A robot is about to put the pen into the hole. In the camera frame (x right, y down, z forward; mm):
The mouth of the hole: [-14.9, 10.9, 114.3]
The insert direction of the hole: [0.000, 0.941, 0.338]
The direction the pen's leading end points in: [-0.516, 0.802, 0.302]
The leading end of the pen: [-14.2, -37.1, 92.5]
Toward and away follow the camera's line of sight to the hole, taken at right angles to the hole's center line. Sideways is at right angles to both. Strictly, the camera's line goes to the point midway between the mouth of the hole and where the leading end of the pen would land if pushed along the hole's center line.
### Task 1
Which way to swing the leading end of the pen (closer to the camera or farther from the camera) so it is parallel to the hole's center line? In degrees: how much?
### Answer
Closer, 6°
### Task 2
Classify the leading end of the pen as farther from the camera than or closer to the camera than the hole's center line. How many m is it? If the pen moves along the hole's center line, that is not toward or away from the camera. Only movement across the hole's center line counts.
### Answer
Closer, 0.0043 m
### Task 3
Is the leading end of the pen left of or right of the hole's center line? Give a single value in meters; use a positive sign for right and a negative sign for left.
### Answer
0.0000
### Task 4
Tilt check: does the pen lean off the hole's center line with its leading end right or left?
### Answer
Left
